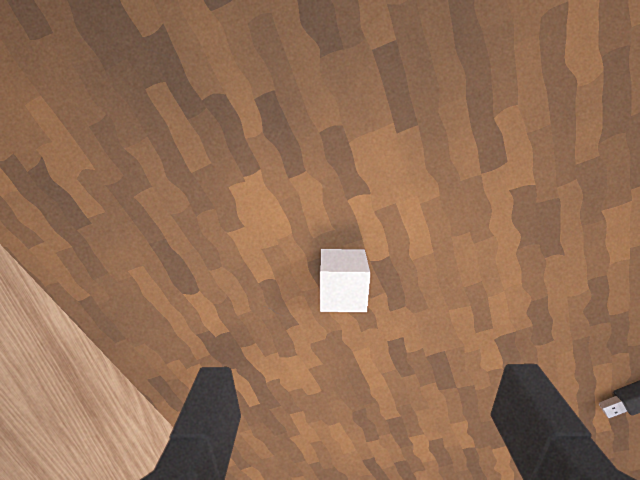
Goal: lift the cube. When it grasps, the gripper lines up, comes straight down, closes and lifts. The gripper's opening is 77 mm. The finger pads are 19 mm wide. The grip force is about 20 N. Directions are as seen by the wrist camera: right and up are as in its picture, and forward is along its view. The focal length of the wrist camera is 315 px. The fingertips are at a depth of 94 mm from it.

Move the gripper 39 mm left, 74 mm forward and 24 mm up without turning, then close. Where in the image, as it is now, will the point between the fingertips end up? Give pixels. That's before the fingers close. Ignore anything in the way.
[271, 279]

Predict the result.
A finger hits the cube on the way in.

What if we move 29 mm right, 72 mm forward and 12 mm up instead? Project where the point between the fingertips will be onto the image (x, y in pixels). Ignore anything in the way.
[400, 303]
